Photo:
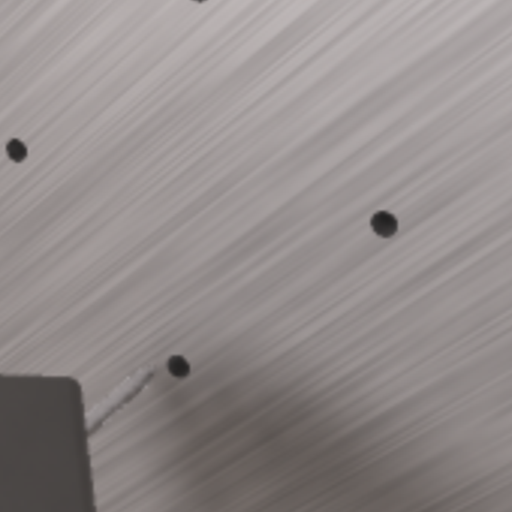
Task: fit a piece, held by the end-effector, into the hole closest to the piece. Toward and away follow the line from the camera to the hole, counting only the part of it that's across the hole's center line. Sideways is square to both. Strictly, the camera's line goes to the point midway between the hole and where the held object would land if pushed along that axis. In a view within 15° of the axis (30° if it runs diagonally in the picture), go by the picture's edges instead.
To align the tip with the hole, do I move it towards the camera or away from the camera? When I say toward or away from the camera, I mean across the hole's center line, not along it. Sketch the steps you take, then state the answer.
Tip at (155, 366), hole at (178, 366)
Gap along the axis ≈ 0.2 mm
Pushed straight in, it lands at (156, 365)
Its miss has a component of 16.3 px away from the camera
Scale that way ≈ 7.63 px/mm
Offset = 16.3 / 7.63 = 2.1 mm
Answer: Towards
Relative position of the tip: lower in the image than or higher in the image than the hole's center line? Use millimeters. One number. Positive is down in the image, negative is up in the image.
-1.6
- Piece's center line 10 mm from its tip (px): (110, 405)
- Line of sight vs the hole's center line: 34 degrees
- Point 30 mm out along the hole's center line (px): (39, 490)
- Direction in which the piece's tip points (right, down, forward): [0.55, -0.27, 0.79]
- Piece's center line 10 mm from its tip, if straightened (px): (113, 402)
